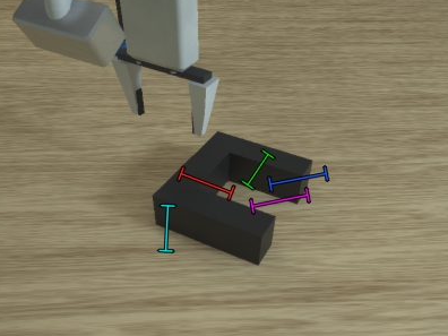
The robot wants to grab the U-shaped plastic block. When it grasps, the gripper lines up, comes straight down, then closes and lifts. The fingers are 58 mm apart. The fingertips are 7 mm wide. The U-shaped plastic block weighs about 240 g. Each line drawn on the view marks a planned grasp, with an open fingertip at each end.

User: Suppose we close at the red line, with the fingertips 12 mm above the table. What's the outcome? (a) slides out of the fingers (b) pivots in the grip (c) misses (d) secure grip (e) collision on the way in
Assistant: d
